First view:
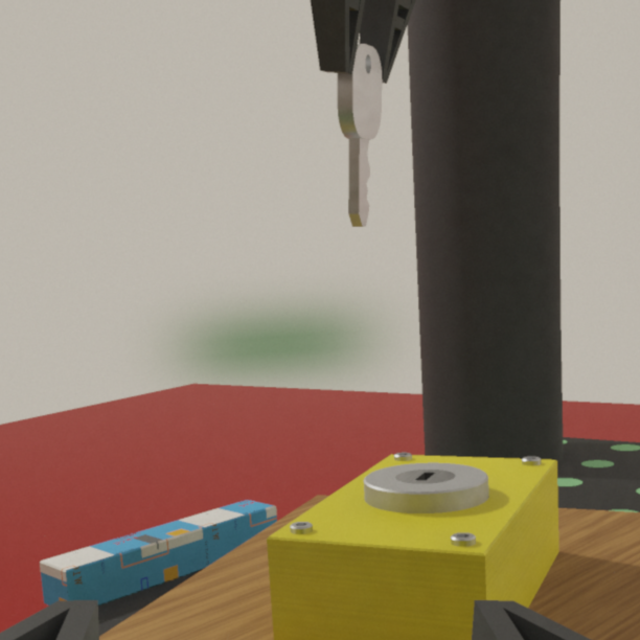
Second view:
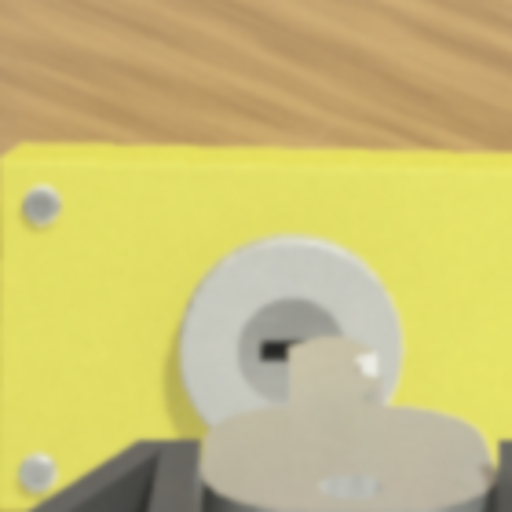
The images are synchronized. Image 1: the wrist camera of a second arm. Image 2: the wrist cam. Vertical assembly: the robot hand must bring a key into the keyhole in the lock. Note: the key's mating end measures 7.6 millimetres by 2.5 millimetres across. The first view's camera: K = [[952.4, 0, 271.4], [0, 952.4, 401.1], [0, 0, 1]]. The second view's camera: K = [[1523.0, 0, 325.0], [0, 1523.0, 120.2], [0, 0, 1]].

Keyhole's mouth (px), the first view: (425, 476)
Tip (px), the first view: (359, 226)
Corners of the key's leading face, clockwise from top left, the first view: (352, 226), (355, 226), (366, 226), (362, 226)
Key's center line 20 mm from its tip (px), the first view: (360, 134)
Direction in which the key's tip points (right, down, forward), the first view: [0.01, 0.97, 0.23]
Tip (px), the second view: (333, 350)
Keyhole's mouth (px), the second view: (291, 351)
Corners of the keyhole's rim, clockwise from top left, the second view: (260, 340), (323, 341), (322, 362), (260, 361)
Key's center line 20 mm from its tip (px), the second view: (341, 431)
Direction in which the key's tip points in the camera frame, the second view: [-0.03, -0.15, 0.99]
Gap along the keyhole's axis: 57 mm
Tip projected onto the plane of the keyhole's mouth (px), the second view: (296, 248)
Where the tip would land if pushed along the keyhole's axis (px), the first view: (372, 473)
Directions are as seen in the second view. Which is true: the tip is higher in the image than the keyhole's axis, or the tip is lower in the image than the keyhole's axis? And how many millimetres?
13 mm higher
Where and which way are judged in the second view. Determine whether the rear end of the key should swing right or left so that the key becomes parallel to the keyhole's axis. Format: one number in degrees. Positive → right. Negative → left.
3
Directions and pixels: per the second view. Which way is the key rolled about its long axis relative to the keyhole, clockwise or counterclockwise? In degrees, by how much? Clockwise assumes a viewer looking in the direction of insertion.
1 degree counterclockwise
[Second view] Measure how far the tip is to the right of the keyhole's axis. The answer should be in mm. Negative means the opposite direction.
1
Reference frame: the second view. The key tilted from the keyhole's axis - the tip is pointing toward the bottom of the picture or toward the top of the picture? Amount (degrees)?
5 degrees up
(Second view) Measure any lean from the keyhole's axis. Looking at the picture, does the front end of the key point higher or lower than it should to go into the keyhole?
higher
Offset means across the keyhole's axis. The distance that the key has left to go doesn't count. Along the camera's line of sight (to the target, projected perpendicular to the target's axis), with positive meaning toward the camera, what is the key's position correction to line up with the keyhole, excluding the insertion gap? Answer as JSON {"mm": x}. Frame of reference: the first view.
{"mm": 4}
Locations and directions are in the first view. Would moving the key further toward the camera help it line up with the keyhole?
Yes
